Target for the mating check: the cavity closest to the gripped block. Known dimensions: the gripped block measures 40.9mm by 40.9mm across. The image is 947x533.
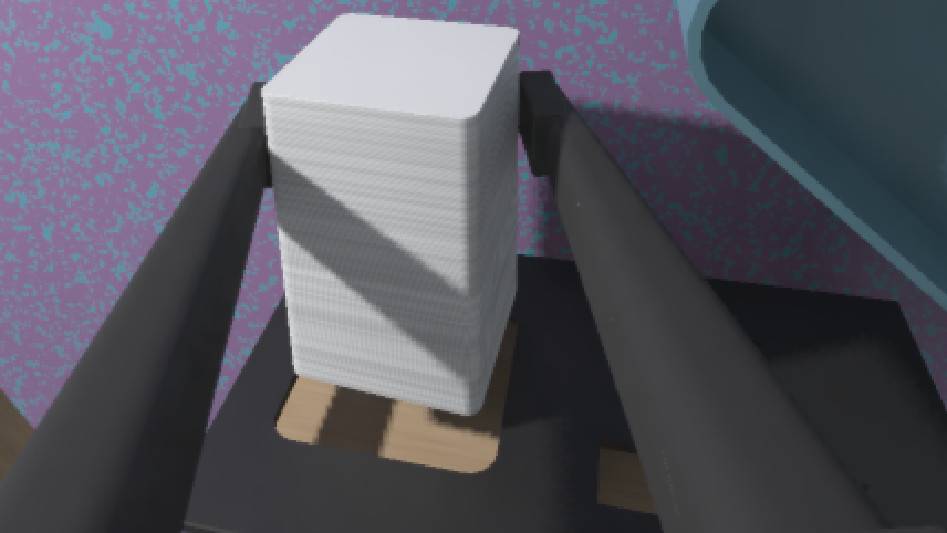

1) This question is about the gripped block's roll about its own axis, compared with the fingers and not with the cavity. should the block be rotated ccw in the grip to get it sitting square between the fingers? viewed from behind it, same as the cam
yes
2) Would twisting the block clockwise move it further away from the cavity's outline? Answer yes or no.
Yes
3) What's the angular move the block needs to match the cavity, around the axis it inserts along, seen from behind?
4.5 degrees counterclockwise
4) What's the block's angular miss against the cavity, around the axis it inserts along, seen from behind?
4.5 degrees clockwise
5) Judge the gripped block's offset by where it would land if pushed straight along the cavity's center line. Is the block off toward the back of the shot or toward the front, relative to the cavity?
Toward the back
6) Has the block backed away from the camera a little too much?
Yes
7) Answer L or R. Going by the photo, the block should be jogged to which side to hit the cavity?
L
